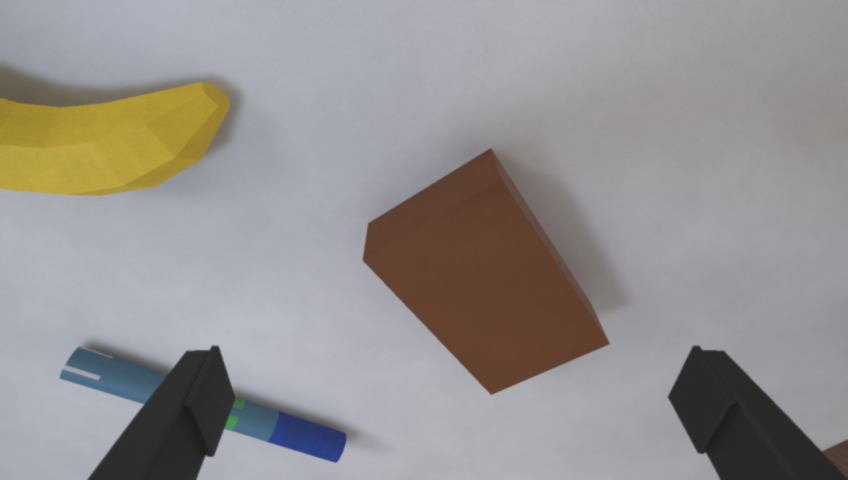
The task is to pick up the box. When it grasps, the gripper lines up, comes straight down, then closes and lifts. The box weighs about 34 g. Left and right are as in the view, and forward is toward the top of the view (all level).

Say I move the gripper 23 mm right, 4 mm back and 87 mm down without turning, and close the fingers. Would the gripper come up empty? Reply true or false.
true
